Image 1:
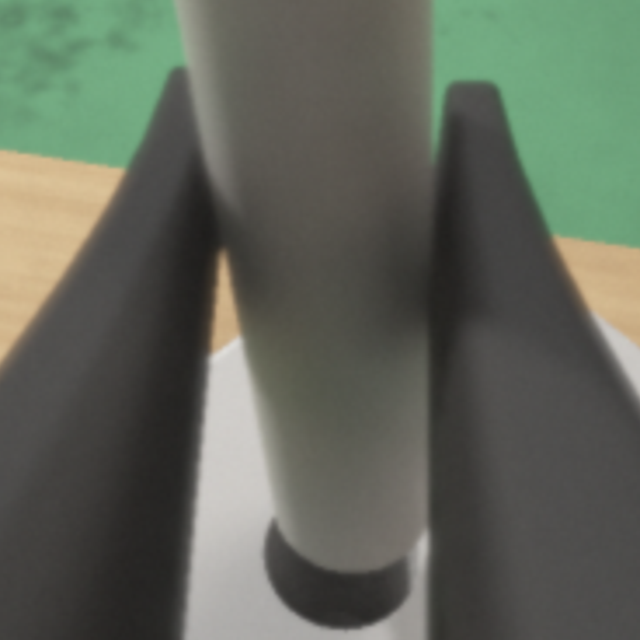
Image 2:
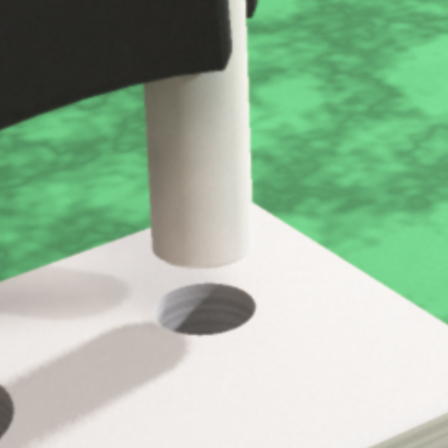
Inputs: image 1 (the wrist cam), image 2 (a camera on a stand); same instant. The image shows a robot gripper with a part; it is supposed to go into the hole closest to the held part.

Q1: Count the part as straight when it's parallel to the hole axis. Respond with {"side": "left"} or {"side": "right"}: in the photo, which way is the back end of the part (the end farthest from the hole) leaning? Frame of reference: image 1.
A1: {"side": "left"}

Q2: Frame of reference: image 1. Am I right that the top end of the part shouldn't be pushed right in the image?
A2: No

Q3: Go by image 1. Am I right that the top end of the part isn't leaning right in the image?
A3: Yes
